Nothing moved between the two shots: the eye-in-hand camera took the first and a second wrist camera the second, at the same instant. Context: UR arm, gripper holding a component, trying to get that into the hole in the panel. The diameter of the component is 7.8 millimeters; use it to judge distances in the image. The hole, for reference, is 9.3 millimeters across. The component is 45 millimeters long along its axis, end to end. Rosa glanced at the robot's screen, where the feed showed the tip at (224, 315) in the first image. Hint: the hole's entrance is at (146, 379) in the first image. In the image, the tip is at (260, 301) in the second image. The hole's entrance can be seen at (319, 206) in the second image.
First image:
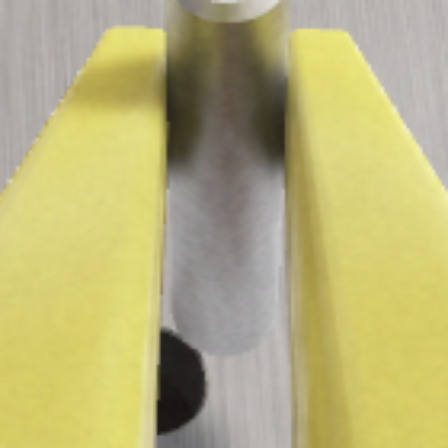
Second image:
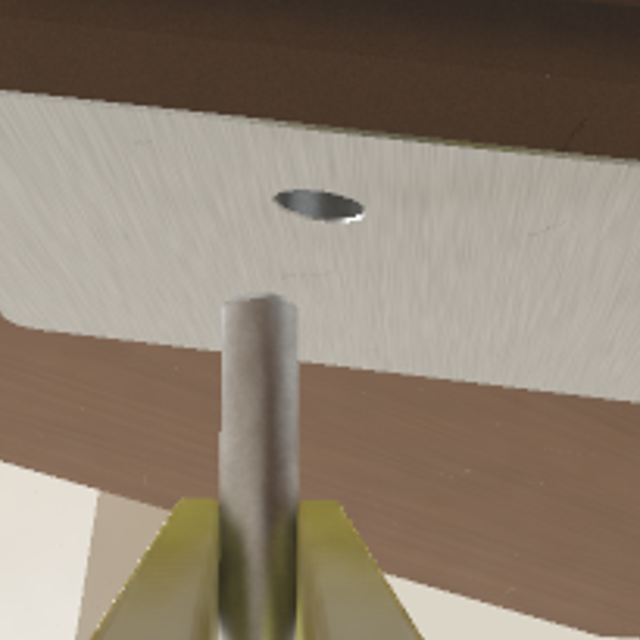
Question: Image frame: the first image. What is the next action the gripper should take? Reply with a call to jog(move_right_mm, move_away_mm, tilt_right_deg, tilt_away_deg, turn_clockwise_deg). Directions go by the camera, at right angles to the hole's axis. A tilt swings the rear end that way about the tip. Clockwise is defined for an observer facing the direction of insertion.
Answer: jog(-4.4, -1.0, 7, 3, 0)
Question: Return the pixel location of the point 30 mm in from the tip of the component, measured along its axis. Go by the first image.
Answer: (226, 95)
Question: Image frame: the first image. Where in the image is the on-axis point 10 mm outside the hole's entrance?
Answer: (161, 315)
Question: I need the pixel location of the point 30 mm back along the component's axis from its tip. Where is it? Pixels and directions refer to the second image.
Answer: (257, 593)
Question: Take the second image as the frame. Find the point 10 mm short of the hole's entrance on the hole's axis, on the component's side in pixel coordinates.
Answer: (305, 300)
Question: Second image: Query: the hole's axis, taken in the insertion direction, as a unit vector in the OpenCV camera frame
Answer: [0.14, -0.98, 0.13]
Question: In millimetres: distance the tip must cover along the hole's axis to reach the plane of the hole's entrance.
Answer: 10.7 mm
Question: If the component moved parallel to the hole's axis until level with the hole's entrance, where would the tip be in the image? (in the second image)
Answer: (275, 200)
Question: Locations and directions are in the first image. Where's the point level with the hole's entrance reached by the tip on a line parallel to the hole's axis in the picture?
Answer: (205, 382)
